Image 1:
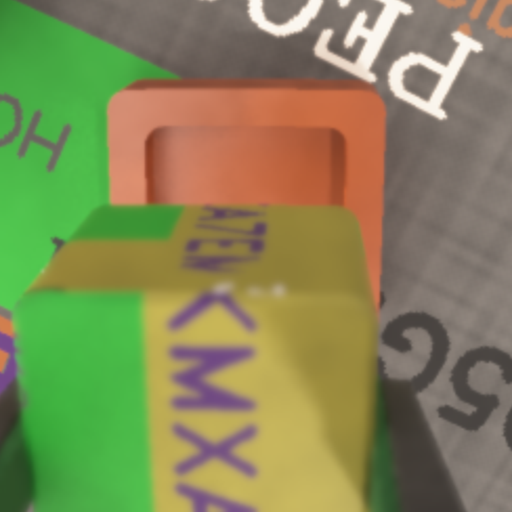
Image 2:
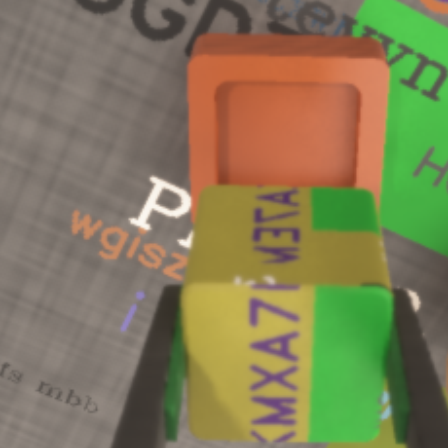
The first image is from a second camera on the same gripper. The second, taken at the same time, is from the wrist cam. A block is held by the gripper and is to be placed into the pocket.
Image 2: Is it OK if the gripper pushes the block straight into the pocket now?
Yes. It's lined up and straight, so slide it straight in.
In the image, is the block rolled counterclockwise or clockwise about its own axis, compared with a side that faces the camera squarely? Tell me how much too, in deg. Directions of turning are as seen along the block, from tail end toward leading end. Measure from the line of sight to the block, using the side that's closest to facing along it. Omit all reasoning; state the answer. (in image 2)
clockwise, 1 degree
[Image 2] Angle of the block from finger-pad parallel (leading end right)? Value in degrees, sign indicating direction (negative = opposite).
0
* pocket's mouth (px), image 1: x=245, y=224
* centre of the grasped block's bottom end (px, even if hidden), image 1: x=223, y=332
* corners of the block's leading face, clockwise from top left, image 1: x=92, y=209, x=352, y=210, x=345, y=445, x=107, y=441
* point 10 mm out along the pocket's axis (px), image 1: x=241, y=242
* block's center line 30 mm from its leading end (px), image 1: x=196, y=460
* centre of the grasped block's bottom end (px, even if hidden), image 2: x=285, y=260
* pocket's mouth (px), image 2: x=286, y=148
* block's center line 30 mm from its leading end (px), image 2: x=285, y=369
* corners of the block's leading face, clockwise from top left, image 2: x=203, y=186, x=372, y=190, x=361, y=326, x=206, y=324
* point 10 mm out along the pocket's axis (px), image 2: x=286, y=169
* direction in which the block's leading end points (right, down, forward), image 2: [-0.03, -0.49, 0.87]
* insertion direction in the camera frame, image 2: [-0.03, -0.49, 0.87]
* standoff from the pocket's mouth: 45.7 mm
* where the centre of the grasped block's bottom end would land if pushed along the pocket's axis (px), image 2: x=285, y=147
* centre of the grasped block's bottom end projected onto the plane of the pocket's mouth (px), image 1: x=247, y=226
